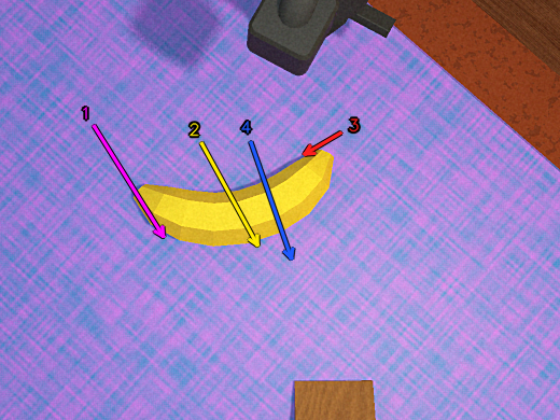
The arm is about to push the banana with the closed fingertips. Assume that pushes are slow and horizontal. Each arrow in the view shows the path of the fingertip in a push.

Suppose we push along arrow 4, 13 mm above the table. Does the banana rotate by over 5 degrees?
Yes.
